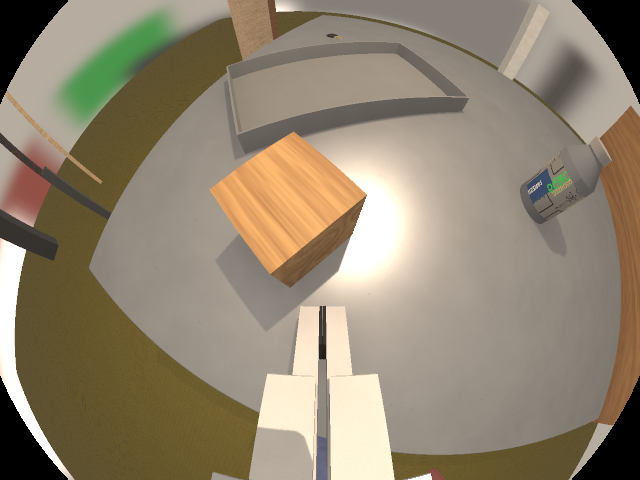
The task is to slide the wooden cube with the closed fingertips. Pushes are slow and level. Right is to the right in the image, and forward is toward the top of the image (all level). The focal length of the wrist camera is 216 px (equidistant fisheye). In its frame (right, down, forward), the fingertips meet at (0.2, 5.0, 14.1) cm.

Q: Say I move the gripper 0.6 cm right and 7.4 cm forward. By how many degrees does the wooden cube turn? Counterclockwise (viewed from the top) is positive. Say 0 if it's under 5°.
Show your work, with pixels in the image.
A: The push goes from (322, 314) to (330, 213).
In the image, it goes mostly up.
The center of mass is at (290, 214). Projected to the push's height, it's at (294, 225).
The push's line passes right of the center of mass.
Pushing up, right of the center of mass, turns it counterclockwise.
Answer: 28
